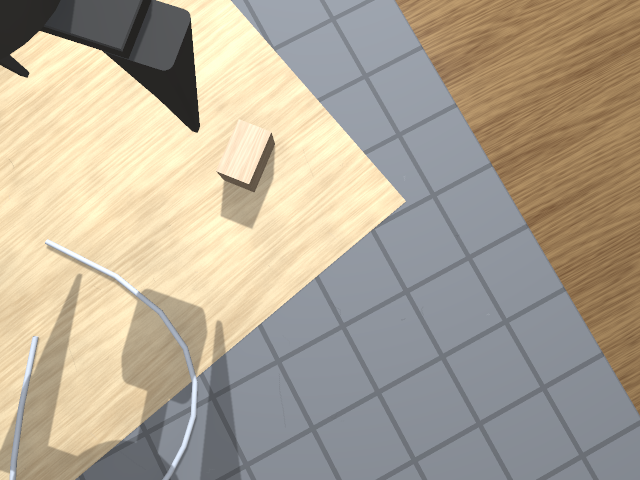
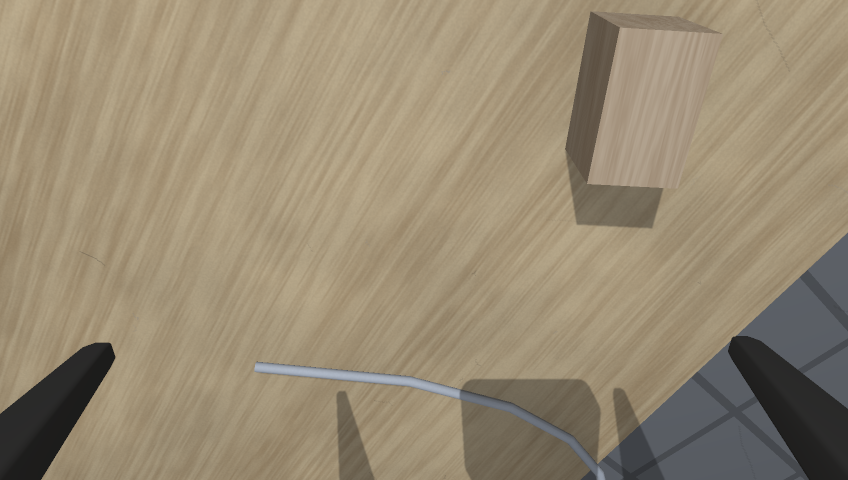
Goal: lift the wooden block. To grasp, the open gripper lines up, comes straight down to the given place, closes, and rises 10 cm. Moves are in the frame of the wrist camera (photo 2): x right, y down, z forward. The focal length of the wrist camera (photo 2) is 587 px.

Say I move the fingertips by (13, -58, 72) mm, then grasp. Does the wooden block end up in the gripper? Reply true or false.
false

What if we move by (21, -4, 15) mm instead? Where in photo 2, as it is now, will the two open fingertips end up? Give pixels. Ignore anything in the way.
(266, 315) and (800, 310)

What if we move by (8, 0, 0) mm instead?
(162, 350) and (778, 344)

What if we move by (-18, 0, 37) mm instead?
(123, 319) and (568, 315)
